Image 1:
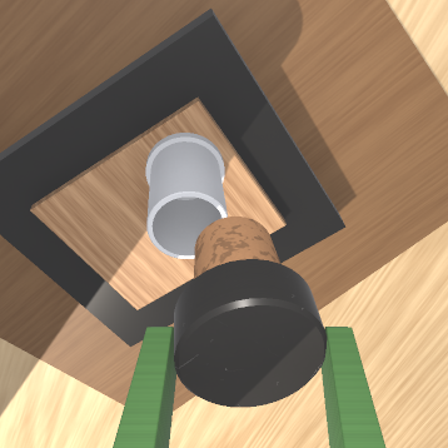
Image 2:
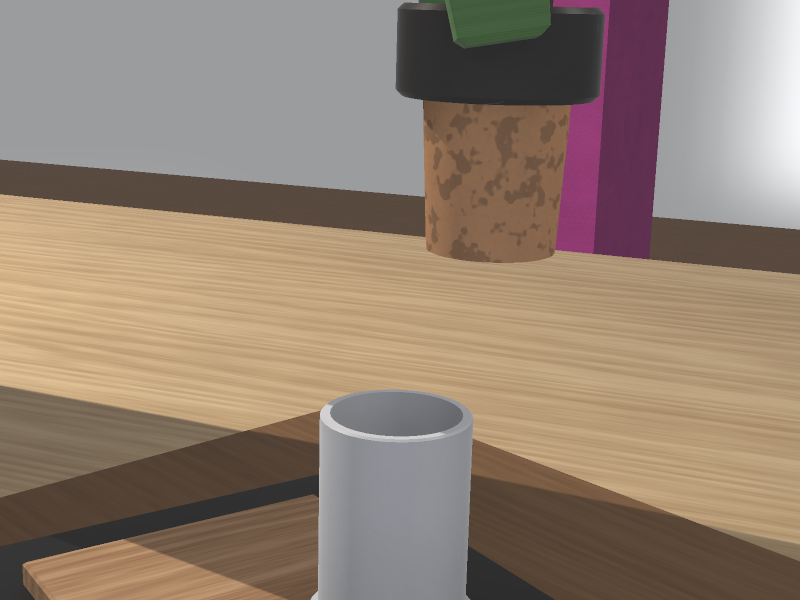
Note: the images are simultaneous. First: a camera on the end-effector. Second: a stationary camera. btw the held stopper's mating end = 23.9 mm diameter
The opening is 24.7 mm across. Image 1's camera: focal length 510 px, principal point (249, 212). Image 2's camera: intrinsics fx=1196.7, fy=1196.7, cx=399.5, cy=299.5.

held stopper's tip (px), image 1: (233, 249)
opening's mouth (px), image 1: (188, 227)
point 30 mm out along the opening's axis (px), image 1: (191, 283)
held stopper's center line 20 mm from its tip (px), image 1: (241, 297)
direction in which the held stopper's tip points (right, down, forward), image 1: [-0.13, -0.53, 0.84]
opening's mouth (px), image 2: (396, 412)
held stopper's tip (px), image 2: (490, 249)
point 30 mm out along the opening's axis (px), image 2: (400, 254)
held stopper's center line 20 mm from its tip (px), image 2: (495, 130)
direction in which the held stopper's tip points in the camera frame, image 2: [-0.03, 0.97, 0.24]
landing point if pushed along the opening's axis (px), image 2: (481, 437)
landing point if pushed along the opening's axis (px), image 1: (223, 189)

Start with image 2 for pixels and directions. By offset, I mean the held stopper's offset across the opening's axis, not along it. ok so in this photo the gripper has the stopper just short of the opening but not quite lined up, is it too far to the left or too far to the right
too far to the right

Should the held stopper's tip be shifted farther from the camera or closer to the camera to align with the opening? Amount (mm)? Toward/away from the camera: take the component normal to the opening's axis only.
11 mm farther

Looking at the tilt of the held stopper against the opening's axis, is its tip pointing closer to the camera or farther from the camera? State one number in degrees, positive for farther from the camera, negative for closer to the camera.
0

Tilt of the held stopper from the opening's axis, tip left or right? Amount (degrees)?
0 deg

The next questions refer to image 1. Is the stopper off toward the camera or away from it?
toward

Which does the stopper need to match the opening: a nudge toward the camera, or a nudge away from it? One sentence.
It needs a nudge away from the camera.
